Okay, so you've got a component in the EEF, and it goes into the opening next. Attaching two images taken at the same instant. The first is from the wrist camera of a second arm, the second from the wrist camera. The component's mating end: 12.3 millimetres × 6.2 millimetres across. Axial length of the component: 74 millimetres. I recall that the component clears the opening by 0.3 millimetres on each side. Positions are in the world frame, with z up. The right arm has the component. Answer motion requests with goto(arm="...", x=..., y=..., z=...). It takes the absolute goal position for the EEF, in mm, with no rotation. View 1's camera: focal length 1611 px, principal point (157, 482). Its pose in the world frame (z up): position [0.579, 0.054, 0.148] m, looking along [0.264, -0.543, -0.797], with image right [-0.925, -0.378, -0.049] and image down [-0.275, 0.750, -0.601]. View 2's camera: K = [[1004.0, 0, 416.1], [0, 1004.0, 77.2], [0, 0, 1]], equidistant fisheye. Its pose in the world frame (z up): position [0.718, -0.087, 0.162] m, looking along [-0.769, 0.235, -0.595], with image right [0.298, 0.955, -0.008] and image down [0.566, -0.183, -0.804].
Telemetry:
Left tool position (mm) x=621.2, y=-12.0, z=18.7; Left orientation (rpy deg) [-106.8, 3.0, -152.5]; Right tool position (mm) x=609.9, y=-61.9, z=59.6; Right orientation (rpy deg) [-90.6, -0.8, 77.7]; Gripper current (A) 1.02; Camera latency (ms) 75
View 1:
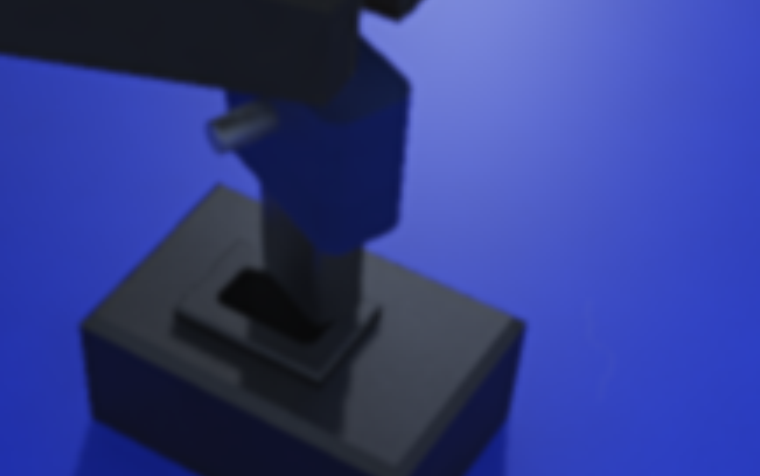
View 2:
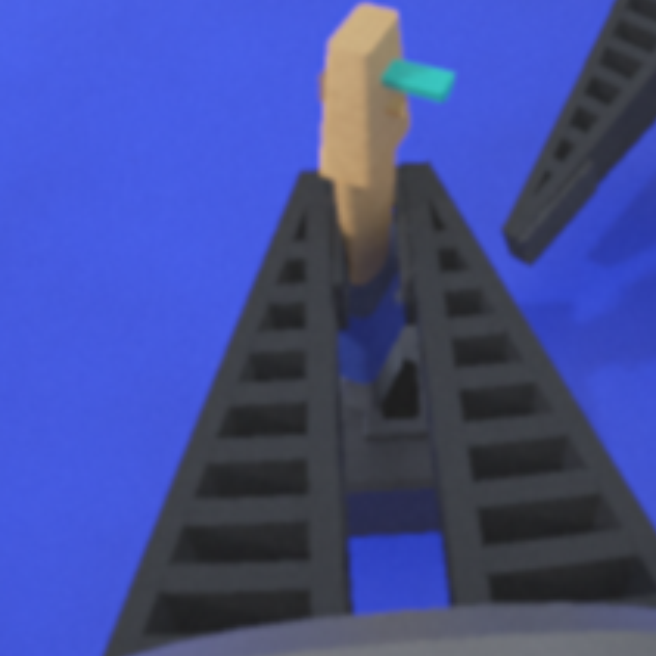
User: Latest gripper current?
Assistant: 1.02 A

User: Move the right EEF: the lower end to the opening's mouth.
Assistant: goto(arm="right", x=612.3, y=-57.9, z=59.4)
